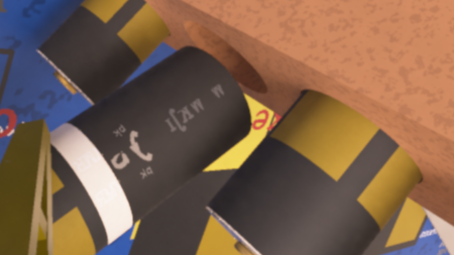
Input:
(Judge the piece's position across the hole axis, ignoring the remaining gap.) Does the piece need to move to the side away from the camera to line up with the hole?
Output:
Yes
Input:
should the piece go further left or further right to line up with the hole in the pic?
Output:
further left
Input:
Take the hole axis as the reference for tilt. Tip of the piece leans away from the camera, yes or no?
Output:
Yes
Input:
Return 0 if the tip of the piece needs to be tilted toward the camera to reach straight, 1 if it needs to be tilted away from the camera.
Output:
0
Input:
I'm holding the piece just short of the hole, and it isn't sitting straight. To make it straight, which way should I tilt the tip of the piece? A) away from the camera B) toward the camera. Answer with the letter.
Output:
B
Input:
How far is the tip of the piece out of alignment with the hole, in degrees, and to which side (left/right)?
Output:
11 degrees, right
